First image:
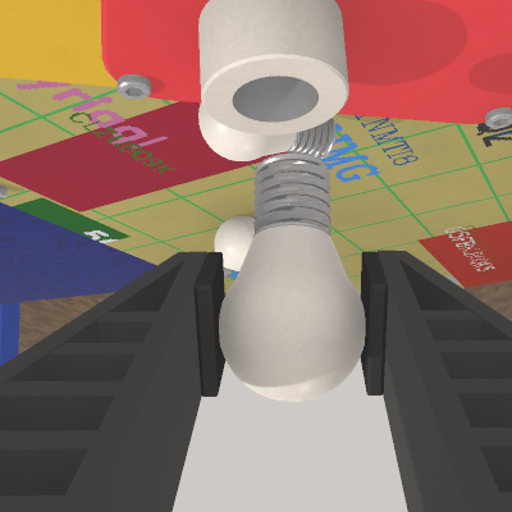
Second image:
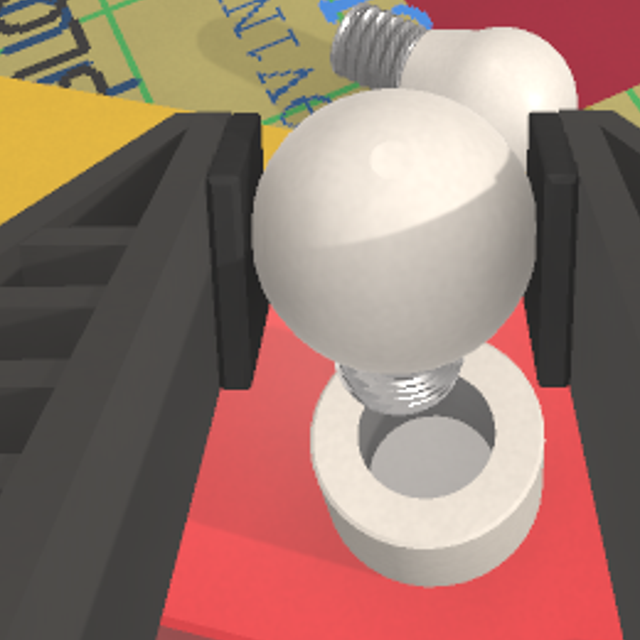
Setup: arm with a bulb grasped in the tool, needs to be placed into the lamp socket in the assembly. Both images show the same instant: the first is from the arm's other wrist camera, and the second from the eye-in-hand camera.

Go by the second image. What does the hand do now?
Tilt the bulb's back end 3° to the left and 4° further from the camera, pivoting on its leading end. Shift the bulb 1.4 mm to the right and 3.5 mm nearer to the camera. Then guide it straight in.
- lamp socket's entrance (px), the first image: (275, 100)
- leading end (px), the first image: (292, 170)
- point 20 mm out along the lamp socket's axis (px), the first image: (283, 221)
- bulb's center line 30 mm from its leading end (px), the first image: (292, 358)
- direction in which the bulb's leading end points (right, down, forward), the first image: [-0.01, -0.95, 0.30]
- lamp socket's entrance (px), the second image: (426, 432)
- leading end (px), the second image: (399, 356)
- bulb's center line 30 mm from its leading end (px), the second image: (393, 201)
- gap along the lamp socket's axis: 10.5 mm
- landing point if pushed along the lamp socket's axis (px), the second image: (407, 402)
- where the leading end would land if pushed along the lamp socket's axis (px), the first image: (288, 110)
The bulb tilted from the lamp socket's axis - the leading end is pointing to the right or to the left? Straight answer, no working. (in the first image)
right
